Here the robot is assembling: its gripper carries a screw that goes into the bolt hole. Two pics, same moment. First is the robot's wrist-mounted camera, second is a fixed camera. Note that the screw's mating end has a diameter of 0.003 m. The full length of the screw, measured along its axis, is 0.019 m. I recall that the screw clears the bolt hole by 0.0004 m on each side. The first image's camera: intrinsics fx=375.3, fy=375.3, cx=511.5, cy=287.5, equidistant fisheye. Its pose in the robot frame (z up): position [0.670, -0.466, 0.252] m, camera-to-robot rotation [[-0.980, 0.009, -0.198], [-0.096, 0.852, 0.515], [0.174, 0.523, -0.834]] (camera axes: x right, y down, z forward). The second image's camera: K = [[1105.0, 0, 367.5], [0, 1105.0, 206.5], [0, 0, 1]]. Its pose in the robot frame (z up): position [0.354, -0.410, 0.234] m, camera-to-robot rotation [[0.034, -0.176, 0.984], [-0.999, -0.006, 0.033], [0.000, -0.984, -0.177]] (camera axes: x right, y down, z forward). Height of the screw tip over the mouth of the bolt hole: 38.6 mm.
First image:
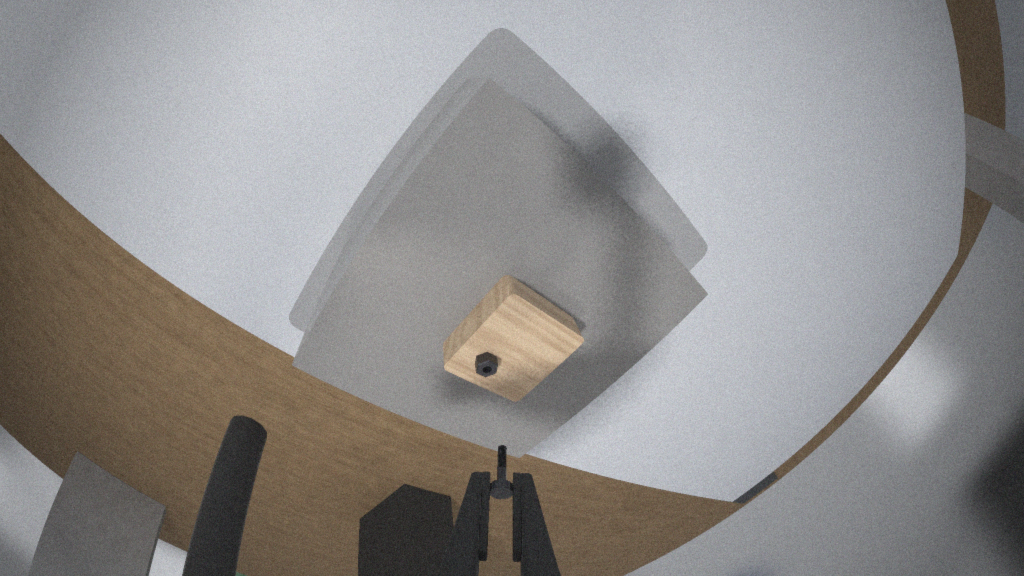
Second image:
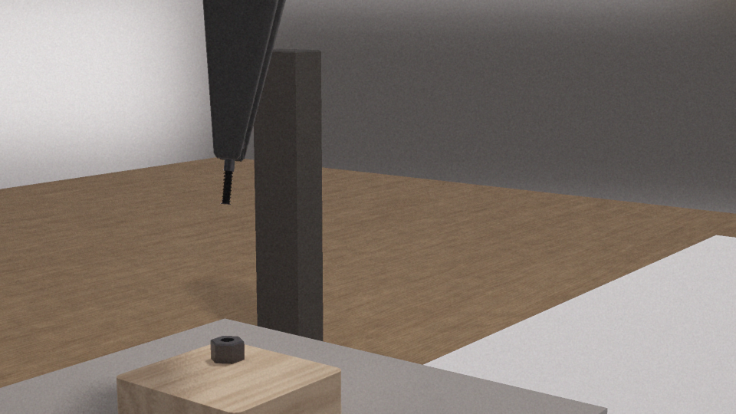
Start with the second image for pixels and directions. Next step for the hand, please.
Swing the screw's rear end 7° to the left and 9° nearer to the camera, pivoting on its tip. Then push it straight in.
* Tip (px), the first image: x=502, y=447
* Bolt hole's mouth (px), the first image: x=487, y=369
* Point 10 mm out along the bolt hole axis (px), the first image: x=490, y=387
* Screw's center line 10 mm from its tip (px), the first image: x=501, y=471
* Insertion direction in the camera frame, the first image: [-0.17, -0.52, 0.83]
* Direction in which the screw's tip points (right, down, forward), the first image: [0.00, -0.44, 0.90]
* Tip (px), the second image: x=225, y=204
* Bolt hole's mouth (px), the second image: x=227, y=339
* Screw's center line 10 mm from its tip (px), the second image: x=229, y=167
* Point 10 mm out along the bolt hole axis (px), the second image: x=226, y=305
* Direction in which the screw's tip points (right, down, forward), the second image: [-0.09, 1.00, 0.00]
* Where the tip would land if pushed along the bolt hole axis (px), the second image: x=228, y=339
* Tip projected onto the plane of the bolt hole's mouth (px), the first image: x=487, y=368
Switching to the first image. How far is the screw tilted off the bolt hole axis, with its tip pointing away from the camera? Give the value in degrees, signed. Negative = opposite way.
+7
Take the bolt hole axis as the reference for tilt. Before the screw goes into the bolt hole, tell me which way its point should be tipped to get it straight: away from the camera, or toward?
Toward
